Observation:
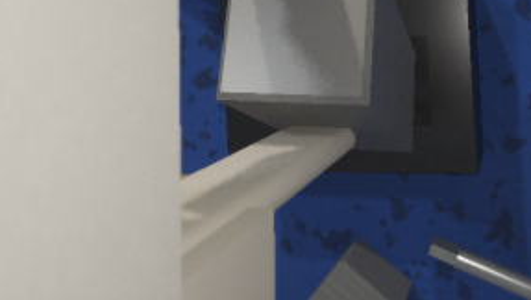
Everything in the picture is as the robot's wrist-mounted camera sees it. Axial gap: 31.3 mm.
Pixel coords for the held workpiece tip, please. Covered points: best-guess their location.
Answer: (365, 101)

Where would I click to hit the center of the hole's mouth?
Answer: (385, 81)

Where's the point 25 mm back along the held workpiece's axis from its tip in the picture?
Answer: (348, 82)

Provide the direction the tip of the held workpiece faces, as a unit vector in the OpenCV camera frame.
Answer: [0.25, 0.30, 0.92]

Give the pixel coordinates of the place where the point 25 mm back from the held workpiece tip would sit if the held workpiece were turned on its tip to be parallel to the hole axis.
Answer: (342, 114)

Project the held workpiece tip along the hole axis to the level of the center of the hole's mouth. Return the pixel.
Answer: (386, 88)

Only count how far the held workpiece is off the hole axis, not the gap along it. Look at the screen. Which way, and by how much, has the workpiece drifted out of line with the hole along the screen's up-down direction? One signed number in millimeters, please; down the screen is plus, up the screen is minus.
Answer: +2 mm

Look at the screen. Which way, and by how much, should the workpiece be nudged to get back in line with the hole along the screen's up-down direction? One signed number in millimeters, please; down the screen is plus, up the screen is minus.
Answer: -2 mm

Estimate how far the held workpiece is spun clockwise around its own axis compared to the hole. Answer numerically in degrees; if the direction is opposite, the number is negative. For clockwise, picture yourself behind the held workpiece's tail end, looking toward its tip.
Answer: 3

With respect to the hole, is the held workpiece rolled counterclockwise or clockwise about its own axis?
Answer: clockwise

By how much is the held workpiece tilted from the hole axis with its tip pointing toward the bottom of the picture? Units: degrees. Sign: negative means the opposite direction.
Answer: 18

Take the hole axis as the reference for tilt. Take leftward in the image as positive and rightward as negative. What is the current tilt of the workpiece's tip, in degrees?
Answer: 3°

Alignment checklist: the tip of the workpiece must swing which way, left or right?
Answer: right
